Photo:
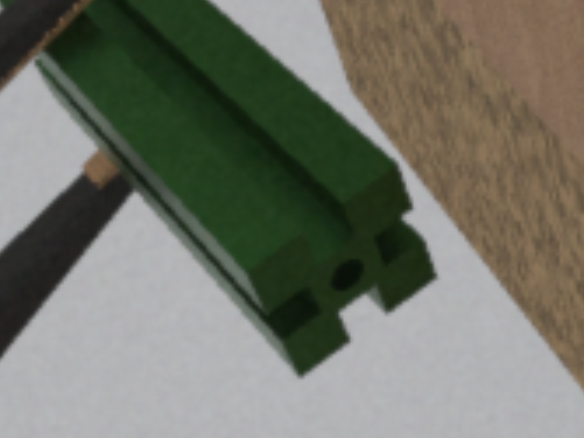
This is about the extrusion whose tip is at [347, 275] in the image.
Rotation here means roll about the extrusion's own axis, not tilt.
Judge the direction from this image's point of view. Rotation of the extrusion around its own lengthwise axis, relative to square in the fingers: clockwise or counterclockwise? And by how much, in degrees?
Clockwise, 13 degrees
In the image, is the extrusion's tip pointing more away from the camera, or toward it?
Toward
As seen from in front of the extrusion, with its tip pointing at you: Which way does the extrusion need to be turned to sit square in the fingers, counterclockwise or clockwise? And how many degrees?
Counterclockwise, 13 degrees
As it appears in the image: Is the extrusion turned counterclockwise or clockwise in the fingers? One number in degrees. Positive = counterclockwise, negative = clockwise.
-13
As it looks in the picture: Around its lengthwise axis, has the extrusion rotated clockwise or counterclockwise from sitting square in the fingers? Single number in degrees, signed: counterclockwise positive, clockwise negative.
-13
